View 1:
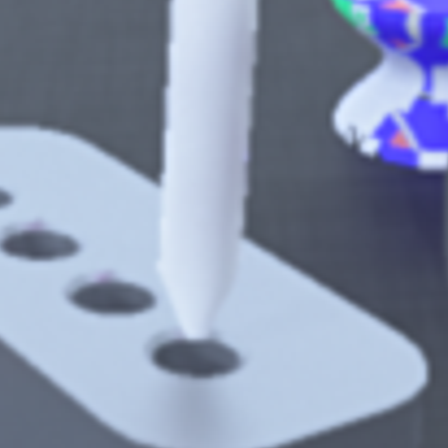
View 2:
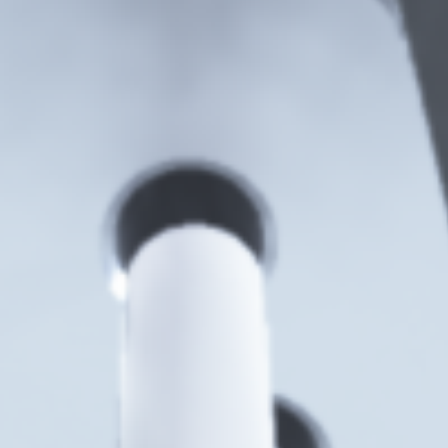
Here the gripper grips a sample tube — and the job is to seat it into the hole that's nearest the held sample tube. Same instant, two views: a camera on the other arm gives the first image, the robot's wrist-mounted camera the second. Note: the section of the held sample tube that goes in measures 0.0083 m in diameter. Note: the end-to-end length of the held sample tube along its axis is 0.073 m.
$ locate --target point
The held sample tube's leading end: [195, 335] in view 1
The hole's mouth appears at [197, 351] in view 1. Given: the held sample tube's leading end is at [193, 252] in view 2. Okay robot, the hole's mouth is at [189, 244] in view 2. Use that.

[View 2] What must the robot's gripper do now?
It's lined up and straight, so push it straight in.
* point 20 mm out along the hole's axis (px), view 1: [207, 175]
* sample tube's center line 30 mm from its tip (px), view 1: [211, 65]
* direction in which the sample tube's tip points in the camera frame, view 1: [-0.06, 0.95, 0.32]
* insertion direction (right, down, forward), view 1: [-0.06, 0.95, 0.32]
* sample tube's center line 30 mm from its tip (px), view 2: [195, 428]
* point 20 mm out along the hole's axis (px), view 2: [188, 352]
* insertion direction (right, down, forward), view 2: [0.00, -0.33, 0.94]
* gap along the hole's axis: 2.0 mm
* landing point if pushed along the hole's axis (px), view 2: [193, 243]
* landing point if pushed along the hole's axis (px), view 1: [194, 352]
